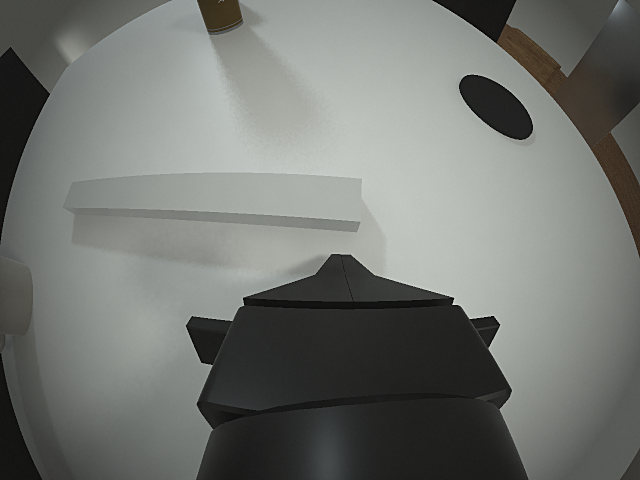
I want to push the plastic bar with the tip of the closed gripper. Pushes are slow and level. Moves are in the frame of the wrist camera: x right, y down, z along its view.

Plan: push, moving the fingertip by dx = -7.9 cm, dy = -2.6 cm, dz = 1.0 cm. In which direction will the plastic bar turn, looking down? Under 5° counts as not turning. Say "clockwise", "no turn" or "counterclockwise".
no turn
